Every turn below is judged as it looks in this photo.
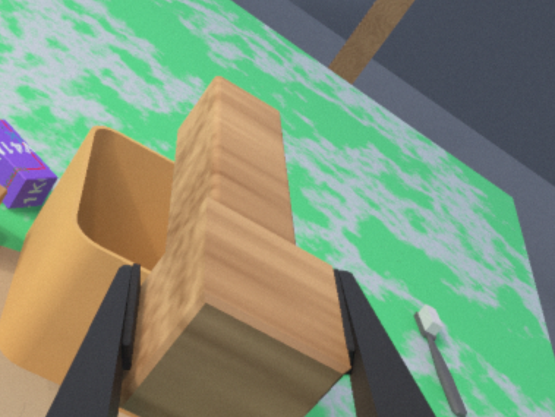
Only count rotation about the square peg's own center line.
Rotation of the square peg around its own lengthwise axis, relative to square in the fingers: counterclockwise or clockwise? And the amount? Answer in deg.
clockwise, 31°
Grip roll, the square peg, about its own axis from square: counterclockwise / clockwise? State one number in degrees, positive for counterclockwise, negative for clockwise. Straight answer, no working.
-31
